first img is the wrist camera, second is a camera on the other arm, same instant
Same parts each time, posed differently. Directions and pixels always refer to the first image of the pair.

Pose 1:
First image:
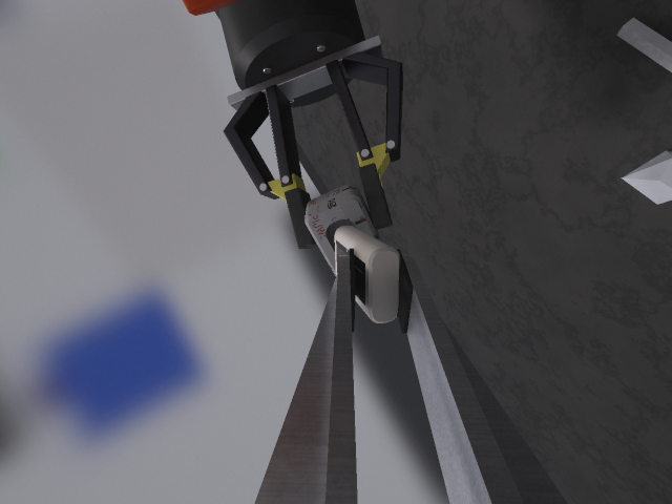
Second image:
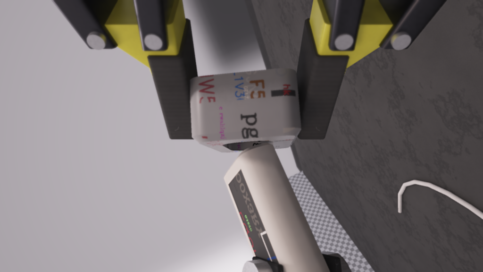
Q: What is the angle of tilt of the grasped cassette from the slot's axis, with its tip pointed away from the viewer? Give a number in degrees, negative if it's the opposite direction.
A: +16.1
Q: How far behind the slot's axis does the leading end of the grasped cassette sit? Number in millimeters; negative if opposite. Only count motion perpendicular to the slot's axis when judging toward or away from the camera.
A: +0.8
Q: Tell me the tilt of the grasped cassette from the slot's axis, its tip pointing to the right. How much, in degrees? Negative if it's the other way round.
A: -14.6
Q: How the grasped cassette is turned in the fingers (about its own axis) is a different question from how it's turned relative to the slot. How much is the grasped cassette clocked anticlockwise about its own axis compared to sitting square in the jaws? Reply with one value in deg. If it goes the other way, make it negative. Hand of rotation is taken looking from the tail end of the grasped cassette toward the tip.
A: +2.6
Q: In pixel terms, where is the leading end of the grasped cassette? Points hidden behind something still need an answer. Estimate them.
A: (346, 253)

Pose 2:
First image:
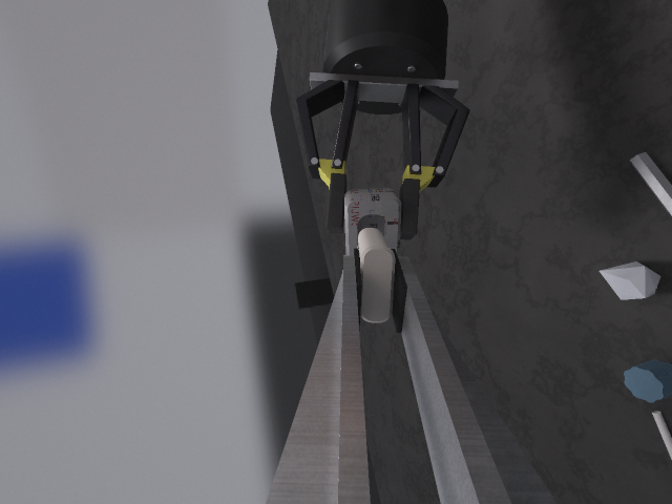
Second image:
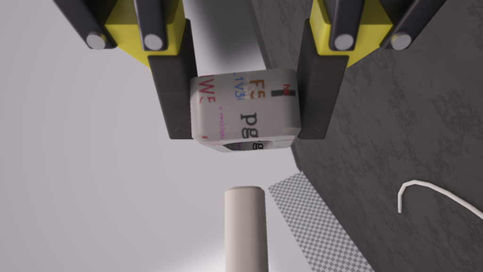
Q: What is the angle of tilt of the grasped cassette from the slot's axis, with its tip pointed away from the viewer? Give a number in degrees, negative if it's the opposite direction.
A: +14.7
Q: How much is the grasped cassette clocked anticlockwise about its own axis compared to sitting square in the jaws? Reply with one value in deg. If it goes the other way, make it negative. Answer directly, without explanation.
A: -0.2
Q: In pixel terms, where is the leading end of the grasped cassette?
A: (369, 255)

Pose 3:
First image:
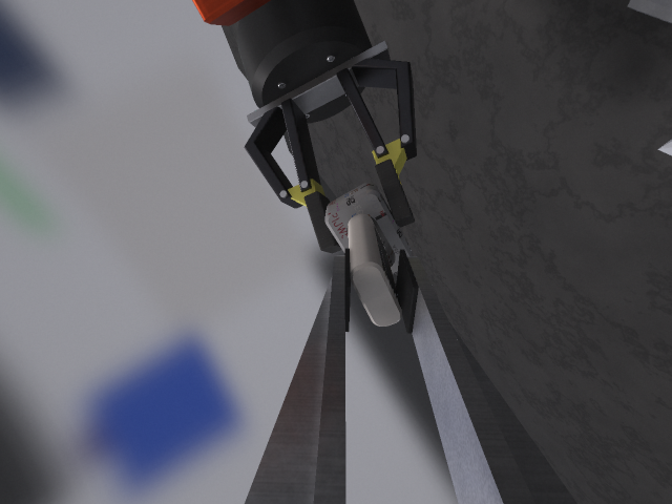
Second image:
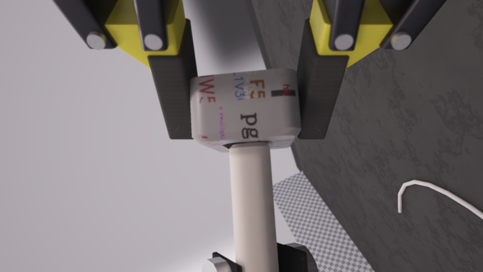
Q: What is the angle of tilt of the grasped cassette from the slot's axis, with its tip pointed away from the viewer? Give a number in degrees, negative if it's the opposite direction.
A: -1.0
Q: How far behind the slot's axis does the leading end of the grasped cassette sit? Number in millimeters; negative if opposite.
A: -3.9
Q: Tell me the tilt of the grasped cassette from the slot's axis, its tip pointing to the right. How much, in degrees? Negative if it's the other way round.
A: 0.0
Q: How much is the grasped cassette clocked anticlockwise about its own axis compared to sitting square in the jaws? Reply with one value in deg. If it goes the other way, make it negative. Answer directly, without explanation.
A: +26.3
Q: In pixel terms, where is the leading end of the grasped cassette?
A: (367, 239)

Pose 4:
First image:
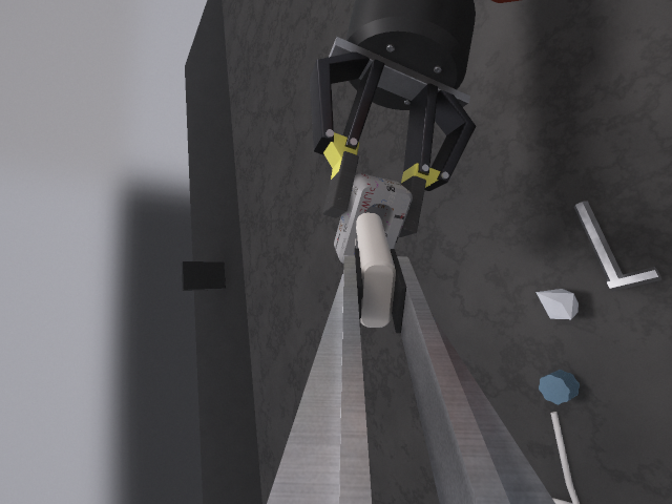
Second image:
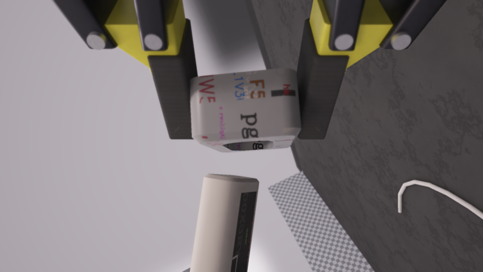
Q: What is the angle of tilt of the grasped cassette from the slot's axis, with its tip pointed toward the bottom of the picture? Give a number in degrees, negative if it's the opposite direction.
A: +2.5
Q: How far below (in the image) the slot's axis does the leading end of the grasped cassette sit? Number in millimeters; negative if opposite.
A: -1.5
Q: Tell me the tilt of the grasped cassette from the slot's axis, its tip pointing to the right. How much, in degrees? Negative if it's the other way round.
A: +11.5
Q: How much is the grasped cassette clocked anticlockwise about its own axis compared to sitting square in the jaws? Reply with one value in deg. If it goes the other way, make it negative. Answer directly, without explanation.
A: 0.0
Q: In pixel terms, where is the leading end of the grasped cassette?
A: (367, 239)

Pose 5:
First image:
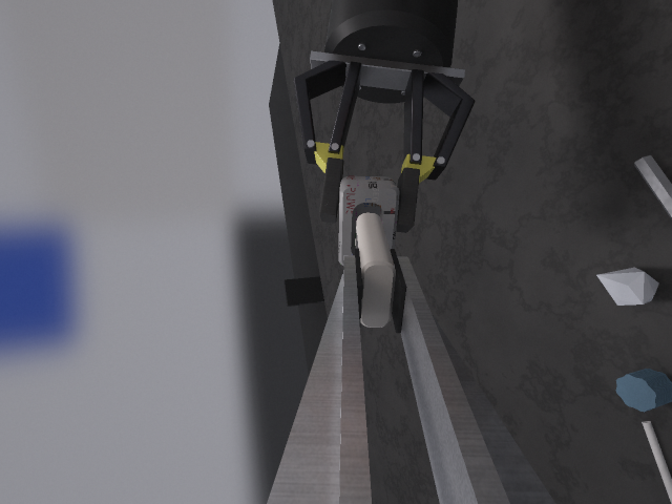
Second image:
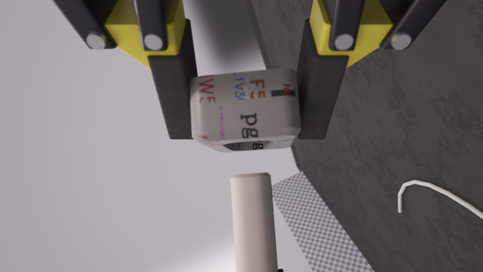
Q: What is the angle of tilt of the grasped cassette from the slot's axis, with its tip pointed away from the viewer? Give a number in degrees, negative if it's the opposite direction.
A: 0.0
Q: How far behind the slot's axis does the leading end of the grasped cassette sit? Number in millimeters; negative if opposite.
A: 0.0
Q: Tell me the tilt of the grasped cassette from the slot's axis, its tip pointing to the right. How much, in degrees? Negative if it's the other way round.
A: 0.0
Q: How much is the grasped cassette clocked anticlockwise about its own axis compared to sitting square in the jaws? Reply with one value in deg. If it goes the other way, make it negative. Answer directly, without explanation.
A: 0.0
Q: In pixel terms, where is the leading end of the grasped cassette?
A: (367, 239)
